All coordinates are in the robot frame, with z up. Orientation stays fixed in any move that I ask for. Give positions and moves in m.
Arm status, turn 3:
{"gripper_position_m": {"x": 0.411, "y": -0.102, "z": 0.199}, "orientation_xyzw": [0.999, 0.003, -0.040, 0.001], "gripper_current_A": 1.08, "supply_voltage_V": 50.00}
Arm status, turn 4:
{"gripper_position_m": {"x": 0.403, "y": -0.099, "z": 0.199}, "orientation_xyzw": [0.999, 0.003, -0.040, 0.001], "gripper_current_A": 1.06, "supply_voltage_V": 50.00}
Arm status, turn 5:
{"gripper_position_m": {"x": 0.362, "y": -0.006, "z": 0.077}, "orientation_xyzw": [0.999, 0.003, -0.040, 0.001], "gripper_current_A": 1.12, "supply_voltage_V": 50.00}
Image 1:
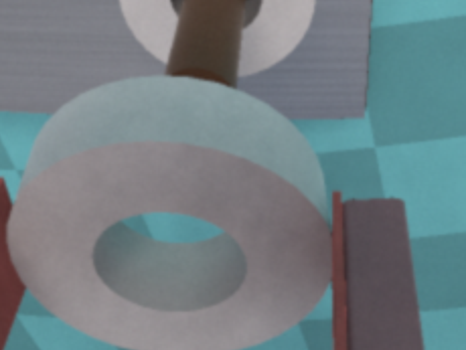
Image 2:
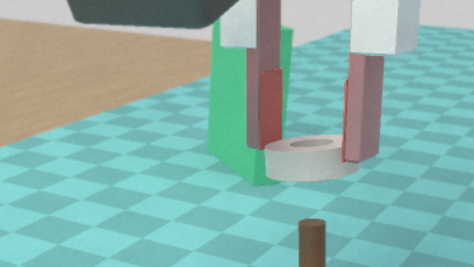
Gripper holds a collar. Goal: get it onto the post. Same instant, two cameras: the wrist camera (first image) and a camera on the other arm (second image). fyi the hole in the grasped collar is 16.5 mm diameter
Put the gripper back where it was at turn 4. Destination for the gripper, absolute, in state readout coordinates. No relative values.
{"x": 0.403, "y": -0.099, "z": 0.199}
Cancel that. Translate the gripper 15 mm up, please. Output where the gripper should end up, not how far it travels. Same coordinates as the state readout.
{"x": 0.362, "y": -0.006, "z": 0.092}
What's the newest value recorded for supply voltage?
50.00 V
